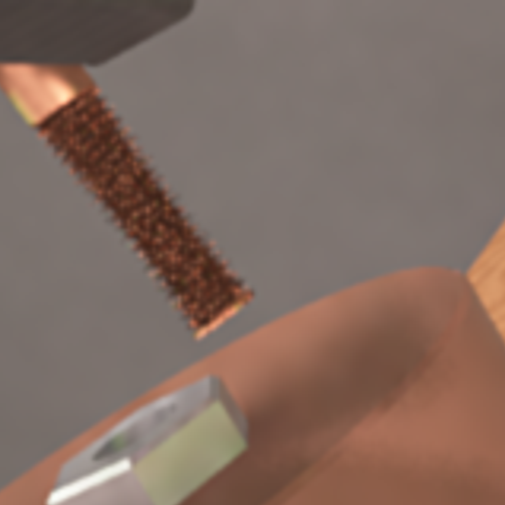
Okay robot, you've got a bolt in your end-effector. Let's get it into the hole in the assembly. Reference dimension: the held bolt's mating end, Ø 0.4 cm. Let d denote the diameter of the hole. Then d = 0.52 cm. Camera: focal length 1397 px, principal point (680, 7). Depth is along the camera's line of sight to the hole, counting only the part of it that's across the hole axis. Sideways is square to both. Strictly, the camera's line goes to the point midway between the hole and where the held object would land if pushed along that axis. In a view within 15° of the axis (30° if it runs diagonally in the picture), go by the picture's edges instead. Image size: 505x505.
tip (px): (225, 316)
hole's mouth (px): (134, 431)
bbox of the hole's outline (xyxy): [92, 404, 176, 460]
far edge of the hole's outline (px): (131, 423)
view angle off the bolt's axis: 85 degrees
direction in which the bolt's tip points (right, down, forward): [0.58, 0.81, 0.09]
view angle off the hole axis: 79 degrees
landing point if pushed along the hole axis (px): (265, 381)
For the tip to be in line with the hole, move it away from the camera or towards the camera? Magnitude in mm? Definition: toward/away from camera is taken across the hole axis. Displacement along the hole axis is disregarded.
away, 8.3 mm
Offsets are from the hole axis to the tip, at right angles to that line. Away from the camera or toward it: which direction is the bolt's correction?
Away from the camera.
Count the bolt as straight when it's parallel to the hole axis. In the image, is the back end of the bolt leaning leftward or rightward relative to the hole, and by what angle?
Leftward, 5°
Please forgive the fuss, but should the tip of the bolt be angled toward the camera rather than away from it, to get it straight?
No
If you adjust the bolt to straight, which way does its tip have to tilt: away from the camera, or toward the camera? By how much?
Away from the camera, 5 degrees
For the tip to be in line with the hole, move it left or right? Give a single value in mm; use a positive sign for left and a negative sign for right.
7.0
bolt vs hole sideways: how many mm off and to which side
7.0 mm, right
